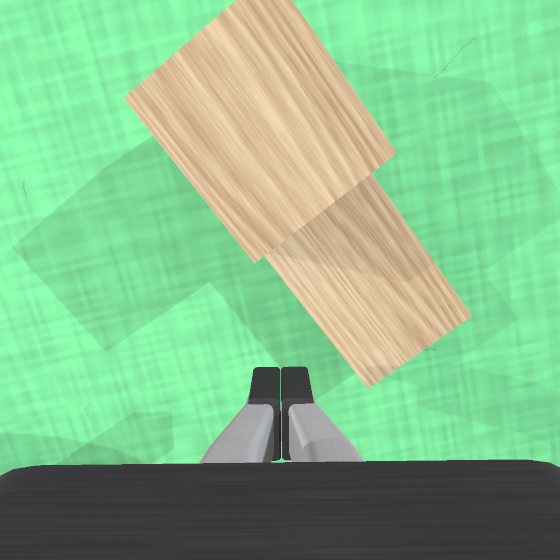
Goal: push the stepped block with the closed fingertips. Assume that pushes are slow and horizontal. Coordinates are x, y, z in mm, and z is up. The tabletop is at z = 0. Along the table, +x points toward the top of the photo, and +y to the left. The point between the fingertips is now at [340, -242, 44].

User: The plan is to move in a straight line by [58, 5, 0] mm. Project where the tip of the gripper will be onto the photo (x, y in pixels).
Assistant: [262, 214]

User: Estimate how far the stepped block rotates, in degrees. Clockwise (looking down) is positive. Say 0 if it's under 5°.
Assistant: 14

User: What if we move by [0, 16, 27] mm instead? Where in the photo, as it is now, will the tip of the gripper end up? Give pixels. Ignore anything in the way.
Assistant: [220, 442]

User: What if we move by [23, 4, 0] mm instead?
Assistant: [269, 324]
